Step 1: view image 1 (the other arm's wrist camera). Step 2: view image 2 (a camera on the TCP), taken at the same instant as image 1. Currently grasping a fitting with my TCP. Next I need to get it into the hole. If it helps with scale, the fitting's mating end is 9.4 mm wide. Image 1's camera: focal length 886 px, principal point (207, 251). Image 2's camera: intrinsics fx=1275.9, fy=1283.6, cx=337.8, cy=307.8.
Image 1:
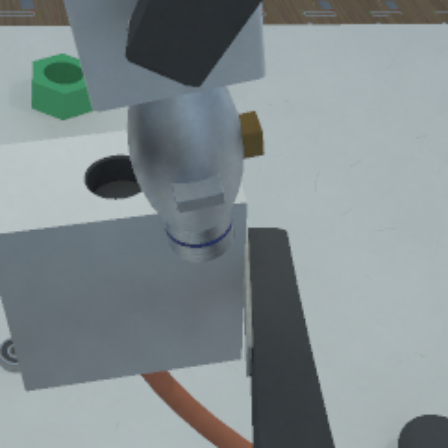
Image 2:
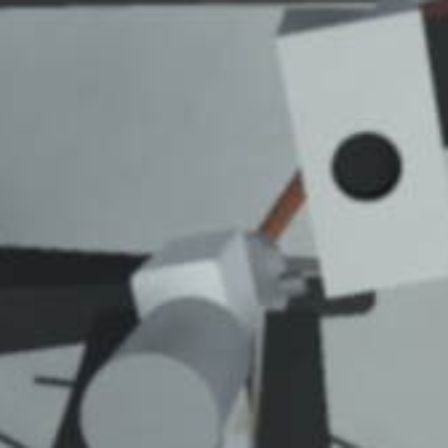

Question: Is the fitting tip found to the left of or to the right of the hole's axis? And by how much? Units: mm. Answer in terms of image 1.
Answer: right, 12 mm
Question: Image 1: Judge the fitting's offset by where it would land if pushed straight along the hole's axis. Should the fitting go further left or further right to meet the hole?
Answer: left
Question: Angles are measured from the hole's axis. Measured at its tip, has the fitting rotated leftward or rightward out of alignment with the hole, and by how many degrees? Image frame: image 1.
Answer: Rightward, 6°
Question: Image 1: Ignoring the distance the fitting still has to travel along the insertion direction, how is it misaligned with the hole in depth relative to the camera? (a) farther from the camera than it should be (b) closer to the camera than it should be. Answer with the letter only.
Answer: b
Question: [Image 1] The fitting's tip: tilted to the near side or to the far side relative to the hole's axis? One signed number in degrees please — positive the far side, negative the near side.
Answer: 3
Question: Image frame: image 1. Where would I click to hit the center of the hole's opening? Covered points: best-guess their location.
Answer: (117, 176)
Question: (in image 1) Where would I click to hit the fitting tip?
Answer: (201, 238)
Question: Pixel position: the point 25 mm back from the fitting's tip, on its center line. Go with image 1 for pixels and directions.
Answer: (179, 103)
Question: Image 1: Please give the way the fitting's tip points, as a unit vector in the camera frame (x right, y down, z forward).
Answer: [0.10, 0.64, 0.76]
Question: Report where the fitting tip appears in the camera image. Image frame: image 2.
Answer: (251, 261)
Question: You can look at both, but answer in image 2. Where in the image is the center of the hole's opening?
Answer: (366, 167)
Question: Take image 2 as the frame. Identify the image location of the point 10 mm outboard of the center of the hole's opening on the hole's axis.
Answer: (368, 183)
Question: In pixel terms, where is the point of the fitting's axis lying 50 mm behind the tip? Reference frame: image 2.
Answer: (191, 355)
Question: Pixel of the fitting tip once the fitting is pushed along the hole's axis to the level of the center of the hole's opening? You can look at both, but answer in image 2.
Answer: (253, 255)
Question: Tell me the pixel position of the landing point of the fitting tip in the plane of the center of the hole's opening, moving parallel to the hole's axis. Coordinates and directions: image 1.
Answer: (201, 254)
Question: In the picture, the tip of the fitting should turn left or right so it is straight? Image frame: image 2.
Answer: left
